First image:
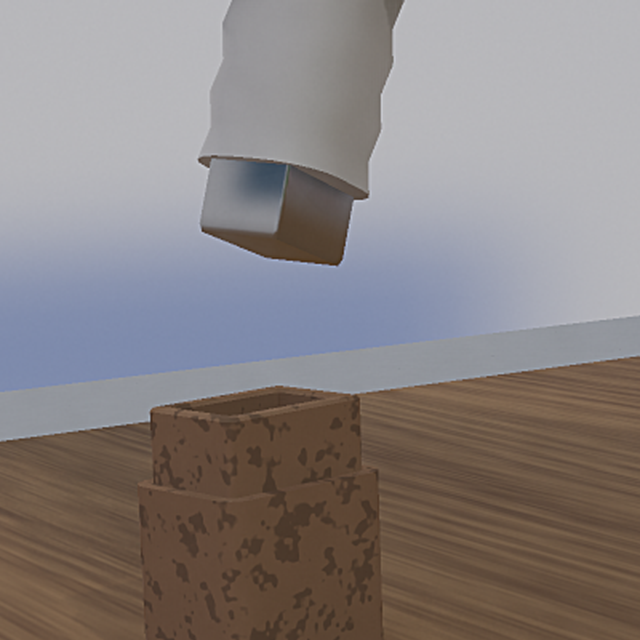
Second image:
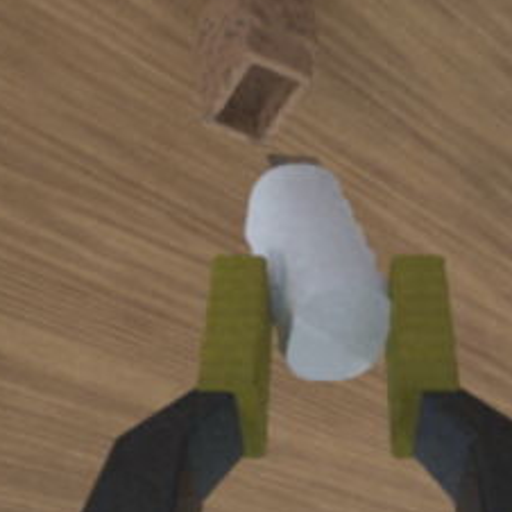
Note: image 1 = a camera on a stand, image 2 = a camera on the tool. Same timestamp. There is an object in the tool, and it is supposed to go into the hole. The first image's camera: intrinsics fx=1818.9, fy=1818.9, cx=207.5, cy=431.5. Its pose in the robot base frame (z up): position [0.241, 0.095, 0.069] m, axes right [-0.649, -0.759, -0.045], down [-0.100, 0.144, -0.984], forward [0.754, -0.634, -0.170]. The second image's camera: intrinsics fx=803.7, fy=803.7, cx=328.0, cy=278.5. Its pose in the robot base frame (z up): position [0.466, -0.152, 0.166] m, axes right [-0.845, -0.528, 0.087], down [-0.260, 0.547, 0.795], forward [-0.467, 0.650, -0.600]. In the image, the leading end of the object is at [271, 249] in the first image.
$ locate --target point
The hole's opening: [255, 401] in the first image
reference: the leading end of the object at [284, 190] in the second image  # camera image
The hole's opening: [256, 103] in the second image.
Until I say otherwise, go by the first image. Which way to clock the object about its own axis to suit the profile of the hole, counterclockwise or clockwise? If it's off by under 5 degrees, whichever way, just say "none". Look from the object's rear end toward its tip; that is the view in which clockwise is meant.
clockwise

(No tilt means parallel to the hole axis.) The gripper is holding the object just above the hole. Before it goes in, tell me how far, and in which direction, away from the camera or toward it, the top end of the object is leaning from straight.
11.4 degrees, away from the camera

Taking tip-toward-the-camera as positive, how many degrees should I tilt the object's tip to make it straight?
-11.4 degrees

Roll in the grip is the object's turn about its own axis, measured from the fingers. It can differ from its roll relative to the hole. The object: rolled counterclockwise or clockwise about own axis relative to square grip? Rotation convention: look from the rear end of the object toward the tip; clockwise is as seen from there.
clockwise

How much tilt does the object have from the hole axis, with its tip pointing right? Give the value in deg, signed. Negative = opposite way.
-12.6

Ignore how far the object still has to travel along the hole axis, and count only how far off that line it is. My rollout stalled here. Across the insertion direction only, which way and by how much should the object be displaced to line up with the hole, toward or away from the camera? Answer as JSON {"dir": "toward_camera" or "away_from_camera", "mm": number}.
{"dir": "away_from_camera", "mm": 8}

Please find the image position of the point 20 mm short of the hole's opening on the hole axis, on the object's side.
[248, 240]

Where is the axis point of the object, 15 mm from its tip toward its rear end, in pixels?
[293, 125]

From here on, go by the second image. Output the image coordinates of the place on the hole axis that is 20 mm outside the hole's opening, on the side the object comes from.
[259, 171]

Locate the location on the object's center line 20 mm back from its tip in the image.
[306, 247]

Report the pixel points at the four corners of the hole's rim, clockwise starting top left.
[252, 63], [300, 83], [259, 140], [214, 122]

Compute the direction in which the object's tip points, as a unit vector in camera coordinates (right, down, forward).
[-0.24, -0.60, 0.76]

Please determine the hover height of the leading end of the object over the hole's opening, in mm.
19

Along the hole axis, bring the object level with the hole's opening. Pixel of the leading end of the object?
[280, 125]

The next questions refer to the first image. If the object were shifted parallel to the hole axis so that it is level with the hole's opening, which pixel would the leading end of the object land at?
[277, 410]
